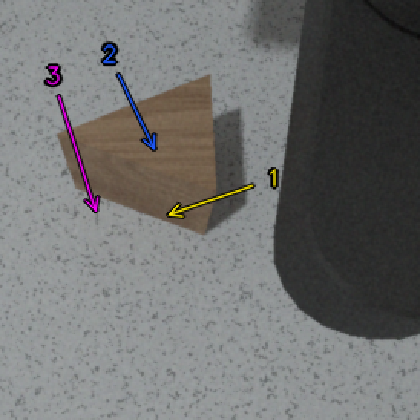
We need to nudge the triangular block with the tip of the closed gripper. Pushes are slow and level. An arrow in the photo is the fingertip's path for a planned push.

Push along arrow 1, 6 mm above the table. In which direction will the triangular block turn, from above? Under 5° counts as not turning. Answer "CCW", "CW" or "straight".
CW
